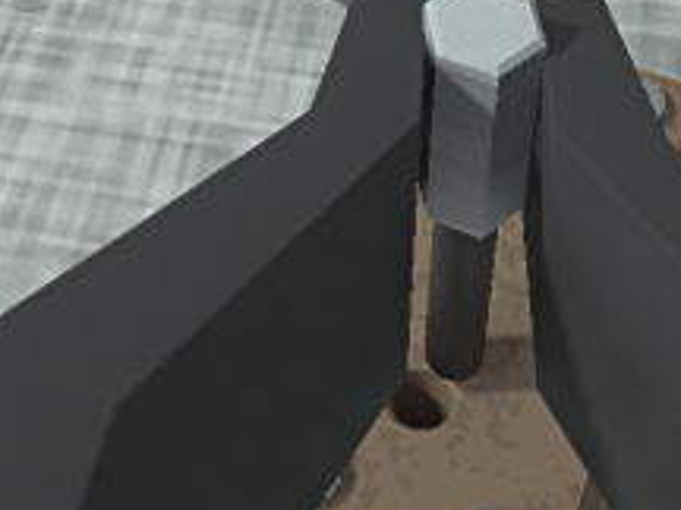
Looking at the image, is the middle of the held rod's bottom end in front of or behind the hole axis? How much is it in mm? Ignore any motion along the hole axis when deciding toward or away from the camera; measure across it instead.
3 mm behind

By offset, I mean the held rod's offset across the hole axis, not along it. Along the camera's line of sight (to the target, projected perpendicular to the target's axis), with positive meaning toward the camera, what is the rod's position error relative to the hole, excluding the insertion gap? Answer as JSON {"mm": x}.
{"mm": -3}

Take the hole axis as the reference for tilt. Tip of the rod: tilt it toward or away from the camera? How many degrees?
Toward, 4°

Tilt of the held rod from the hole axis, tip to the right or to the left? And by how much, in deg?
2° left
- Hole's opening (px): (421, 395)
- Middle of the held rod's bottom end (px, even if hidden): (453, 354)
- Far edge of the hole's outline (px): (422, 365)
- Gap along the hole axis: 2 mm
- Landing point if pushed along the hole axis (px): (453, 367)
